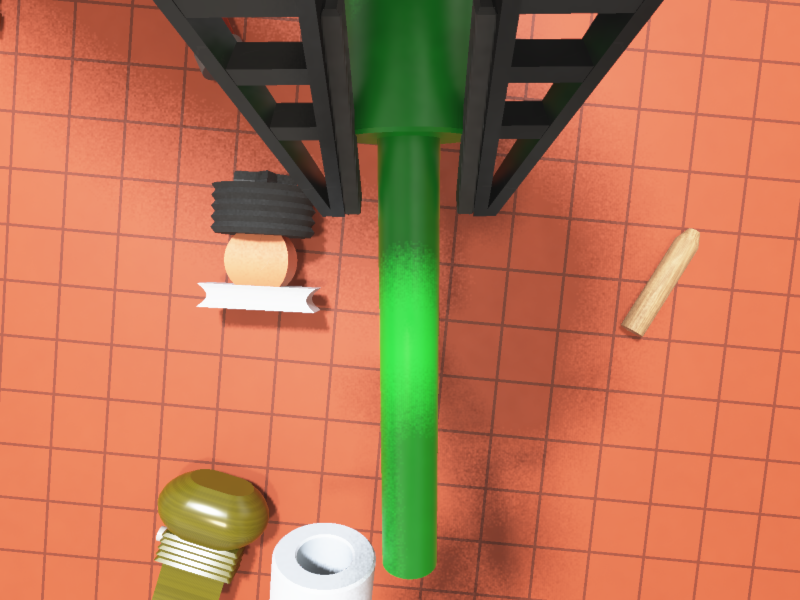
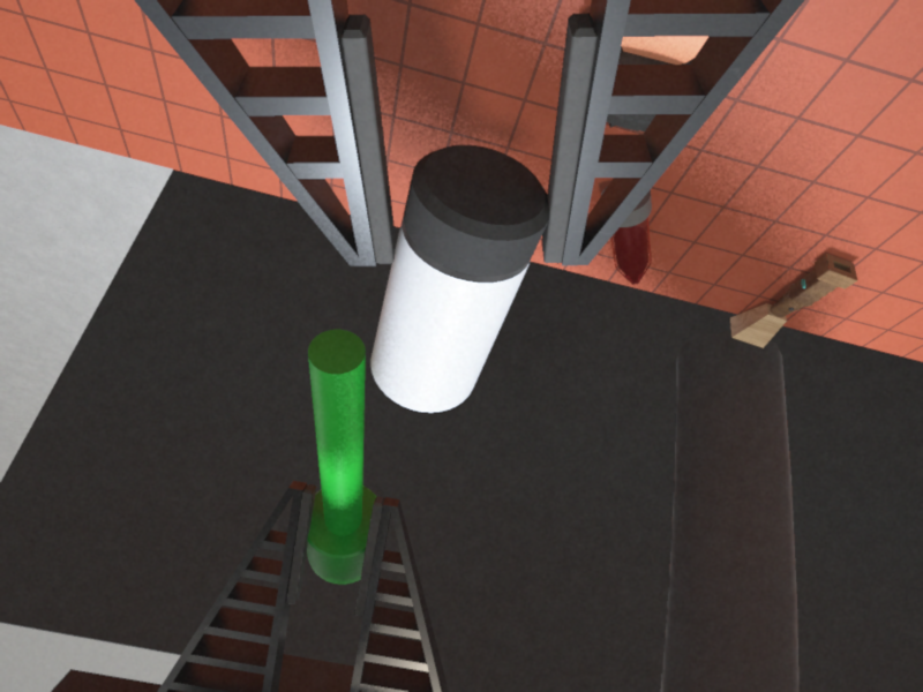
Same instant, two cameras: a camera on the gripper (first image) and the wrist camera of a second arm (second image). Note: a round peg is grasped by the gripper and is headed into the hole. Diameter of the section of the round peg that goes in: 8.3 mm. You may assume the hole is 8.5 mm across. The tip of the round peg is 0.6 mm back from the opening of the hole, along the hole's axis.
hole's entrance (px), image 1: [325, 553]
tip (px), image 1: [409, 560]
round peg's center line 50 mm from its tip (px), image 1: [408, 231]
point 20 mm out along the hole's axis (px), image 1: [334, 434]
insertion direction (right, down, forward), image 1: [-0.10, 0.97, 0.22]
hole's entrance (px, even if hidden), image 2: [423, 368]
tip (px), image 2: [336, 351]
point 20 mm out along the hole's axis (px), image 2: [400, 436]
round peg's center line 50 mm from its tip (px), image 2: [342, 494]
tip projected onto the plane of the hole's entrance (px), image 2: [337, 348]
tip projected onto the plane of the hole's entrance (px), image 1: [409, 563]
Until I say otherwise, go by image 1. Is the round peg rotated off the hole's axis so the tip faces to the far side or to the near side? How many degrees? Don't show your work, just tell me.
near side, 2°
